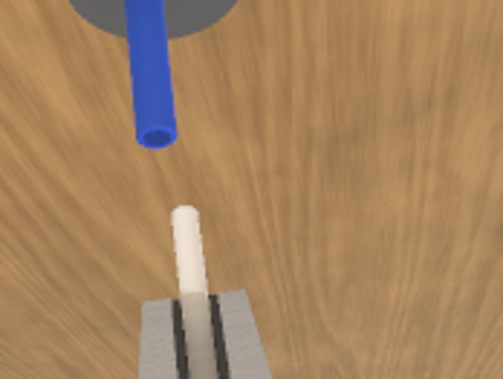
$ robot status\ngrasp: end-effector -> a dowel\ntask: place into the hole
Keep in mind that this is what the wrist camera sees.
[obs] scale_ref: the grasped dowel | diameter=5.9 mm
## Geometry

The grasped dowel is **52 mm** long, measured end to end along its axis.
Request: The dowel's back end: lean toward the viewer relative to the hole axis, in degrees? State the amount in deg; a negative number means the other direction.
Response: 2
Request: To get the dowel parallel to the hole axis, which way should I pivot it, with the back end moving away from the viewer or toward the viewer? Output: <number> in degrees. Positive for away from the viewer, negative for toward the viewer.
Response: 2
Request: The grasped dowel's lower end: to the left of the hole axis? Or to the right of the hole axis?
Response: right
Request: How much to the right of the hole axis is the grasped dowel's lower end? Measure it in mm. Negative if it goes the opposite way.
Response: 5
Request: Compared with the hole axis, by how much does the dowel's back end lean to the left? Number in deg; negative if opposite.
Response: 0
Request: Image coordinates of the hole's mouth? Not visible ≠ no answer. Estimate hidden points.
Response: (157, 138)
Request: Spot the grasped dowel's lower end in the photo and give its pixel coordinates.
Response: (184, 209)
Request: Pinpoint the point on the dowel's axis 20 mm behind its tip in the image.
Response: (193, 289)
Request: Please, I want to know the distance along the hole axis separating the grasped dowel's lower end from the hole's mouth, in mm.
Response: 19 mm
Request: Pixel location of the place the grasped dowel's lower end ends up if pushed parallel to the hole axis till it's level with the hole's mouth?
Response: (176, 136)
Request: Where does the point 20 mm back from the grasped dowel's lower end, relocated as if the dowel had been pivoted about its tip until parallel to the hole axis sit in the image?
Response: (192, 291)
